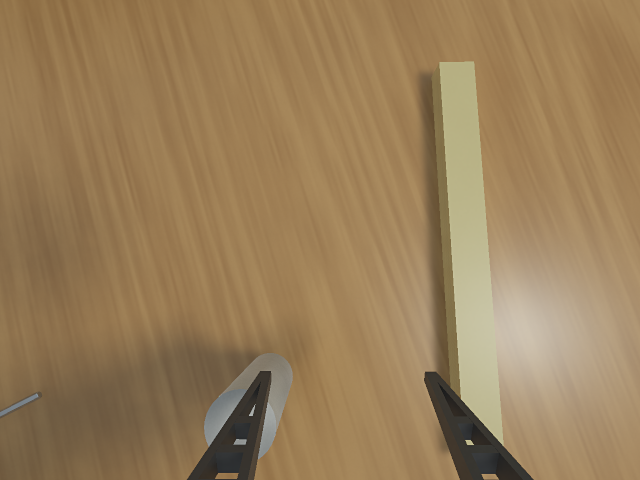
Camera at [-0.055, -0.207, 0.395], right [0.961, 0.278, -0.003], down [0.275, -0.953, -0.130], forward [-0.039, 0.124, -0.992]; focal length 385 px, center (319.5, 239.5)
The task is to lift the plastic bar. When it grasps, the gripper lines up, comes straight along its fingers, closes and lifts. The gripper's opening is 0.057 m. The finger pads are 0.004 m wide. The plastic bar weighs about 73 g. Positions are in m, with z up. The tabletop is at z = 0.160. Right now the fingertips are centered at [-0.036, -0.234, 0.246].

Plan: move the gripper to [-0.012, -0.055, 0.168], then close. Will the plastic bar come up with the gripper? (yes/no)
yes
